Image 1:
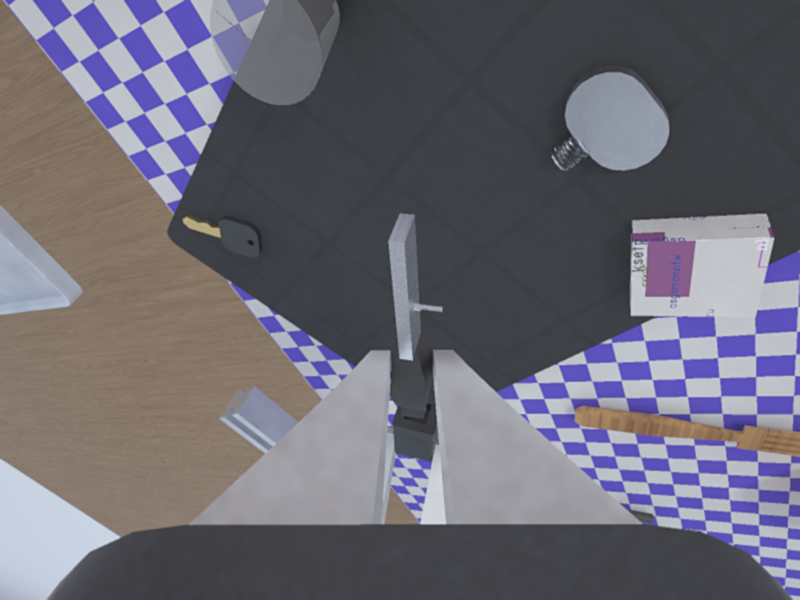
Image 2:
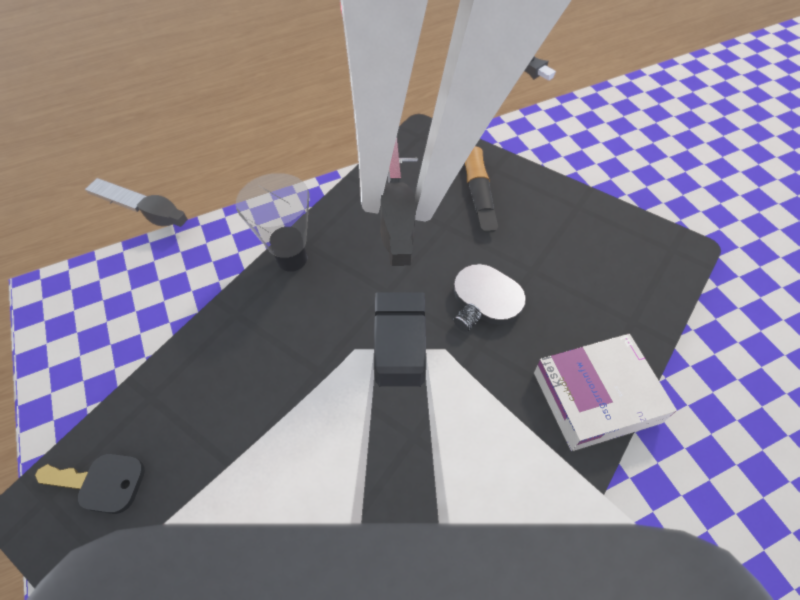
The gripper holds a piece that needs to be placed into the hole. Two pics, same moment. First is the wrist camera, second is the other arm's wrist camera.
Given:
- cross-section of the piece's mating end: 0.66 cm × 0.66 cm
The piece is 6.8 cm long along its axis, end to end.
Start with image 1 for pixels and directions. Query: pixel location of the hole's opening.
[418, 410]
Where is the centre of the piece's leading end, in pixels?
[415, 409]
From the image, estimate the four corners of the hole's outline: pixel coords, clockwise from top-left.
[410, 398], [431, 403], [426, 423], [404, 418]
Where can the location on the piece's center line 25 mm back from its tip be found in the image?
[411, 356]
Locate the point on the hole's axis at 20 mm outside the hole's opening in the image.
[418, 380]
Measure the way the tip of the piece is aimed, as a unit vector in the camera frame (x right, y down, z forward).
[0.06, 0.72, 0.69]
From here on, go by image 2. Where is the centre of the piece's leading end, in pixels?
[401, 260]
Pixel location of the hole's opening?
[400, 303]
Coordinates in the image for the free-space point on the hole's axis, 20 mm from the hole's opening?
[400, 247]
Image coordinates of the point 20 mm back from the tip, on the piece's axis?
[397, 211]
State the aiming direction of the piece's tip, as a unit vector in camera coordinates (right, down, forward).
[0.07, 0.83, -0.56]
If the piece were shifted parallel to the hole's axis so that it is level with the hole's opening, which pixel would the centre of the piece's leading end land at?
[401, 294]
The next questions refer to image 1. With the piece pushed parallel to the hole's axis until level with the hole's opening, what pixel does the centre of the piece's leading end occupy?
[415, 426]
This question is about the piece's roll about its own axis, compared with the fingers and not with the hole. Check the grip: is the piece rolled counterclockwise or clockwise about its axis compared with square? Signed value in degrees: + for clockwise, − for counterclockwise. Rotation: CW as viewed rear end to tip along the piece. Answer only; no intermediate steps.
13
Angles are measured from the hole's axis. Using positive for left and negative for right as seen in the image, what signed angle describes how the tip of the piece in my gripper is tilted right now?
-2°
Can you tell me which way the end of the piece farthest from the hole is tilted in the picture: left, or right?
Left
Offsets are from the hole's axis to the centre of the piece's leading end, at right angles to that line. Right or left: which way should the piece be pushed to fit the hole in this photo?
It should be pushed to the right.
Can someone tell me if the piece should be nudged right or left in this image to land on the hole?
It should be nudged right.
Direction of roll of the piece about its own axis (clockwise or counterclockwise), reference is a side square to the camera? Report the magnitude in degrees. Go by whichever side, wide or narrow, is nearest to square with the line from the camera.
16° clockwise
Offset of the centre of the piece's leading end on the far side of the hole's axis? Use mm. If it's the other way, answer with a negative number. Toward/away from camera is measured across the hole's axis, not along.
-5.6
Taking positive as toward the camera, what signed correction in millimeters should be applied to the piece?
-5.6 mm
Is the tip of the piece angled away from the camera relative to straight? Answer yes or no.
no
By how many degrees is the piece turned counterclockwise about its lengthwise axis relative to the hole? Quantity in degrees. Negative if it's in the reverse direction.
2
